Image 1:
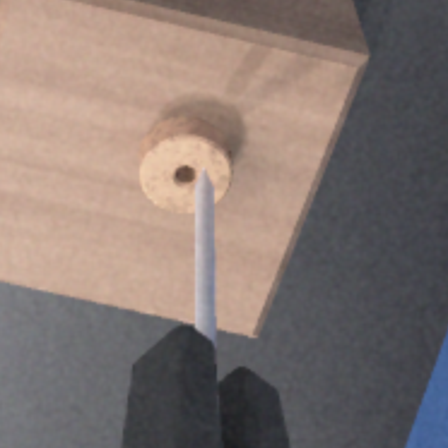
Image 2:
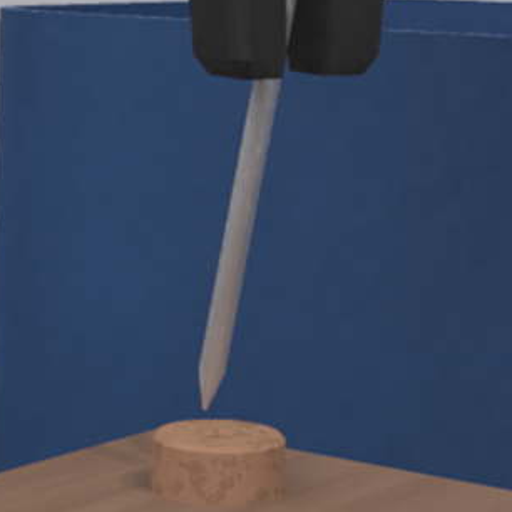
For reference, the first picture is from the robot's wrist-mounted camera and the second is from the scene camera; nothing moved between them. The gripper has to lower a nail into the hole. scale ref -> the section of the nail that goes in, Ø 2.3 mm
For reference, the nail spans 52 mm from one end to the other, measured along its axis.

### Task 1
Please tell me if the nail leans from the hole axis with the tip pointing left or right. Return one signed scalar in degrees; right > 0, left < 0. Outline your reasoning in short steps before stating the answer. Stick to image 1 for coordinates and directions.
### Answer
Tip at (204, 168)
20 mm back along its center line: (205, 285)
If it were straight, that would be at (214, 261)
The difference has a component of 11.2 px left
At about 8.76 px/mm, that's 11.2 / 8.76 = 1.3 mm
Its rear end leans asin(1.3 / 20) = 4° that way, so its tip points right
Final answer: 4
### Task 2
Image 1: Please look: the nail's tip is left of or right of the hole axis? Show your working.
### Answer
Tip at (204, 168), hole at (186, 176)
Gap along the axis ≈ 1.5 mm
Pushed straight in, it lands at (203, 162)
Its miss has a component of 18.4 px right
Scale that way ≈ 7.94 px/mm
Offset = 18.4 / 7.94 = 2.3 mm
Final answer: Right
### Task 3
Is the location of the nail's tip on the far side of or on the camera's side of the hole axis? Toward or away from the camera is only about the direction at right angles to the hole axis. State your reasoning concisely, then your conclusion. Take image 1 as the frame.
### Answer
Image 1: tip at (204, 168), hole at (186, 176)
Image 2: tip at (204, 409), hole at (219, 433)
Let g be the gap along the axis, d the offset away from image 1's camera, and s the offset to the right in image 1
s ≈ 2.3 mm
In image 1 it looks -0.8 mm out along the axis: 0.54 g + 0.84 d - 0.01 s = -0.8
In image 2 it looks 2.1 mm out along the axis: 0.98 g - 0.05 d + 0.21 s = 2.1
Solving: g = 1.6 mm, d = -1.9 mm
Final answer: Camera's side
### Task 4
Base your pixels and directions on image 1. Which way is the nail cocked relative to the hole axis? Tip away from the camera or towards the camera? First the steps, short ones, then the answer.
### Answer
If it were straight, the nail would be seen about 32° from end-on
It's seen about 43° from end-on
Its rear end leans 43 - 32 = 11° away from the camera, so its tip points towards the camera
Final answer: Towards
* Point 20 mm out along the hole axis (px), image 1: (194, 269)
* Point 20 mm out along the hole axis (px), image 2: (225, 209)
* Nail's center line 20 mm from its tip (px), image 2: (245, 196)
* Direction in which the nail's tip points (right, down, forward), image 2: [-0.18, 0.98, 0.13]
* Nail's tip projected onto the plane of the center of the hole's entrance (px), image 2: (204, 426)
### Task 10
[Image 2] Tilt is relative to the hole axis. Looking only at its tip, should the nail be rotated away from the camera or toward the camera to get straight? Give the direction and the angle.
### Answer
Toward the camera, 6°
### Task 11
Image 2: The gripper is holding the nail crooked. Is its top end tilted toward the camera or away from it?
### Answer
toward
